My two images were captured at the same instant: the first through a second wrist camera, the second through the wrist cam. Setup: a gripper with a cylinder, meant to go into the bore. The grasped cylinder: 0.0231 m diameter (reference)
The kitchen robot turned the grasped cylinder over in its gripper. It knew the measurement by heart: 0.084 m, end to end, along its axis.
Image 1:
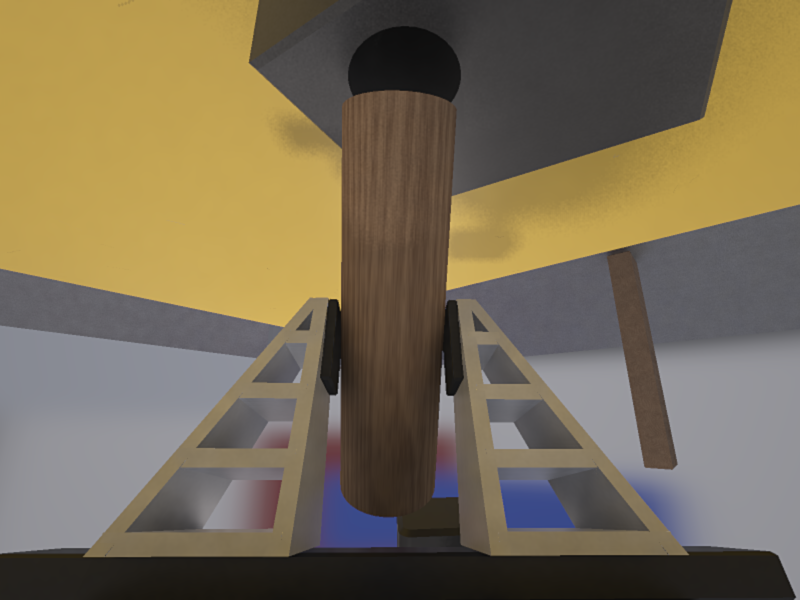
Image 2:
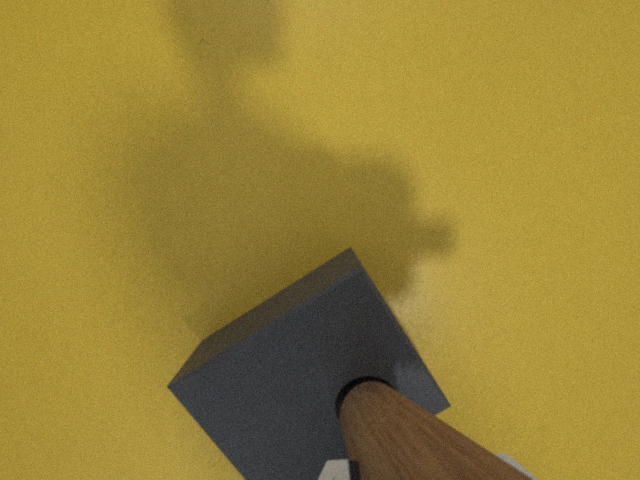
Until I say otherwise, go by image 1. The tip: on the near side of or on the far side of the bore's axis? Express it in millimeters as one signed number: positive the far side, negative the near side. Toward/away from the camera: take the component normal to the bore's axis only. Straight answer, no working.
0.5
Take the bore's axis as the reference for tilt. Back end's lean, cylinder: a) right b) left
b
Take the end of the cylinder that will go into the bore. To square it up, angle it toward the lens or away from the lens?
Away from the lens
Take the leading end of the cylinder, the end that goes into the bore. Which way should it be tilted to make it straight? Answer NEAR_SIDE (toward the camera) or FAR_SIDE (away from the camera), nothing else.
FAR_SIDE
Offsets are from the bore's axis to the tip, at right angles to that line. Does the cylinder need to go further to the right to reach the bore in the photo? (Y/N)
Y
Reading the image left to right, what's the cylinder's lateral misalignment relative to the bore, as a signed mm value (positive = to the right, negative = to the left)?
-1.0 mm
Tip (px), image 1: x=399, y=111
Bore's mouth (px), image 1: x=404, y=82
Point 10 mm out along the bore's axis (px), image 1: x=404, y=121
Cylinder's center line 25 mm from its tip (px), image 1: x=395, y=236
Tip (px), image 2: x=373, y=419
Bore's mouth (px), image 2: x=367, y=405
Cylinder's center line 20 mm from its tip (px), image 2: x=388, y=438
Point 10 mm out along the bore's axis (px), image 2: x=372, y=427
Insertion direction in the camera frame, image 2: [-0.03, -0.18, 0.98]
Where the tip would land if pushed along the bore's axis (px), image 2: x=370, y=403
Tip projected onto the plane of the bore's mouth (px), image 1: x=399, y=84
